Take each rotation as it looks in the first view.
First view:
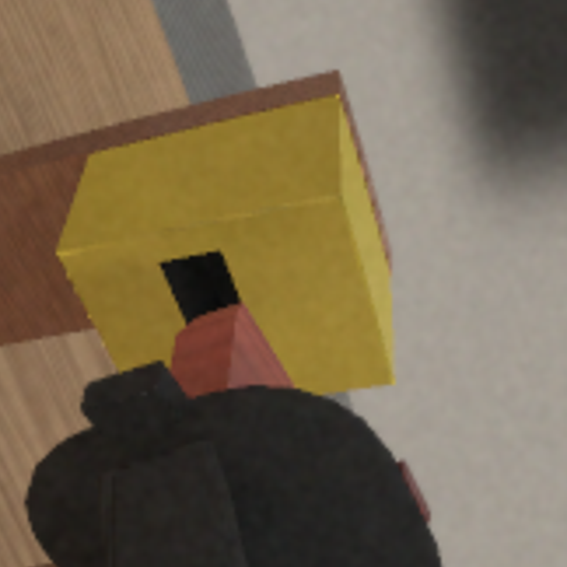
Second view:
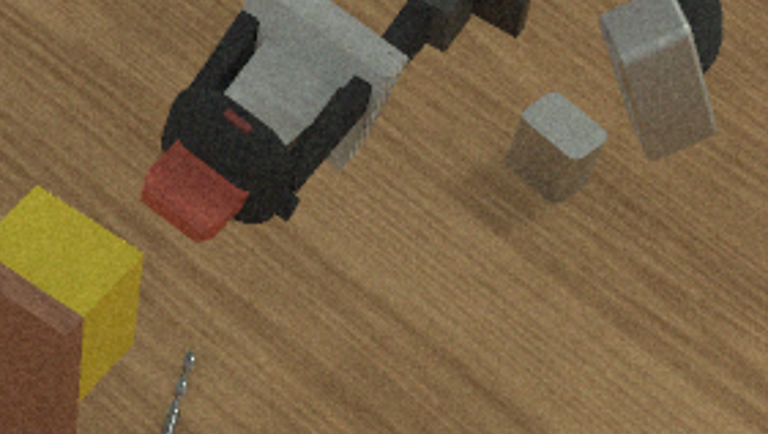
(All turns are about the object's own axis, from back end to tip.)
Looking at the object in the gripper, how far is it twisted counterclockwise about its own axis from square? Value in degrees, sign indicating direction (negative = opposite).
9

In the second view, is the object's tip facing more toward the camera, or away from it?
Toward
